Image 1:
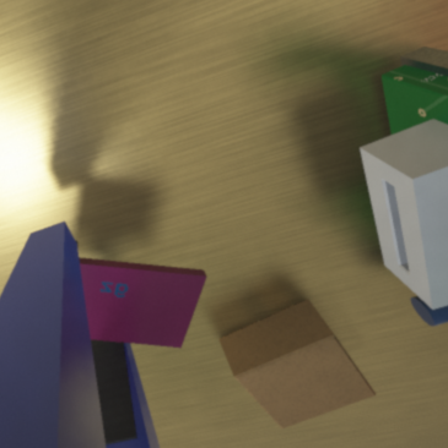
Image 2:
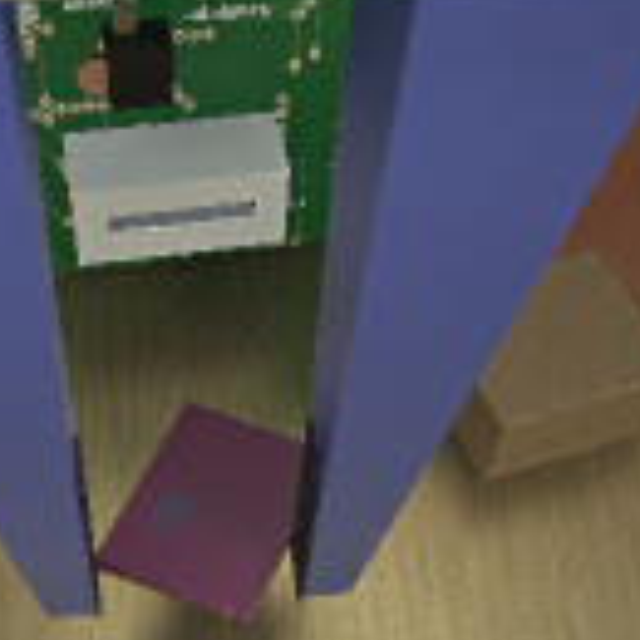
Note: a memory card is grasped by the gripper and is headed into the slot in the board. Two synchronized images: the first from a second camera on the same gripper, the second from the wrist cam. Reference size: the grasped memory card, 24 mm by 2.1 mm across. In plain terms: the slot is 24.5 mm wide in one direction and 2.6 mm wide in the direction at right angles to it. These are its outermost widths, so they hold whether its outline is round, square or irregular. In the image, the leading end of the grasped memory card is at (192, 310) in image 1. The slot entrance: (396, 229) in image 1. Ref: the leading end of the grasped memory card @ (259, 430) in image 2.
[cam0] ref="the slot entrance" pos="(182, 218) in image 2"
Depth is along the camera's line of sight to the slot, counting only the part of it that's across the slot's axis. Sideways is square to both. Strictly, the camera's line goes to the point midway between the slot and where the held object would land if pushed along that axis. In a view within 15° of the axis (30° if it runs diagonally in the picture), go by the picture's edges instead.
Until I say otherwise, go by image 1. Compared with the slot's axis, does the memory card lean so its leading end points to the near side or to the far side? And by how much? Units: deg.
Far side, 26.6 degrees
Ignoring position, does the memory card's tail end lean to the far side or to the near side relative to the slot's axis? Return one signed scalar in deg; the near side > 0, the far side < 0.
26.6
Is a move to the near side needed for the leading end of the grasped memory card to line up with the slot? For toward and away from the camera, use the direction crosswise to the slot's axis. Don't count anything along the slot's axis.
Yes
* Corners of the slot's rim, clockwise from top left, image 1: (383, 180), (393, 187), (408, 273), (399, 265)
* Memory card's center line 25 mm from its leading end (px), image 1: (89, 300)
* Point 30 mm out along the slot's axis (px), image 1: (252, 277)
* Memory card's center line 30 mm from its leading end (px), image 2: (175, 582)
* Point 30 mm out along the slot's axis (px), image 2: (211, 354)
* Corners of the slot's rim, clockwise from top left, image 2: (107, 219), (255, 202), (254, 217), (109, 233)
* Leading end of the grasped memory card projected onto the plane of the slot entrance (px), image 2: (210, 218)
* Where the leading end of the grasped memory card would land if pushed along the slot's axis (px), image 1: (397, 243)
